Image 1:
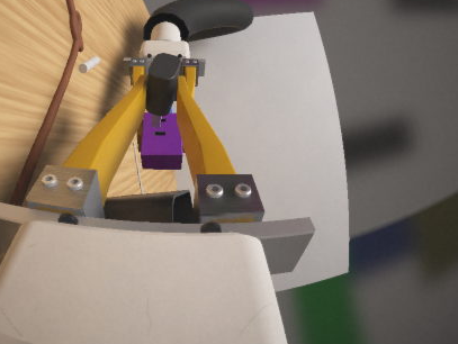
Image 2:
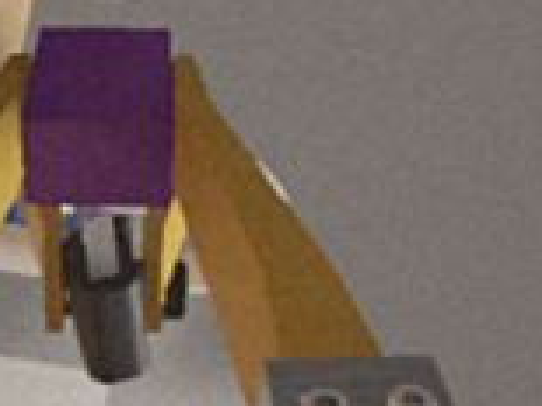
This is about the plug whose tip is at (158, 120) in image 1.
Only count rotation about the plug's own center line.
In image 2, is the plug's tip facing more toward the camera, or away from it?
Toward
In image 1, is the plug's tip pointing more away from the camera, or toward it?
Away
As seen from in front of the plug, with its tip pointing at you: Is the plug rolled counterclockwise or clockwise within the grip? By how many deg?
Counterclockwise, 14 degrees
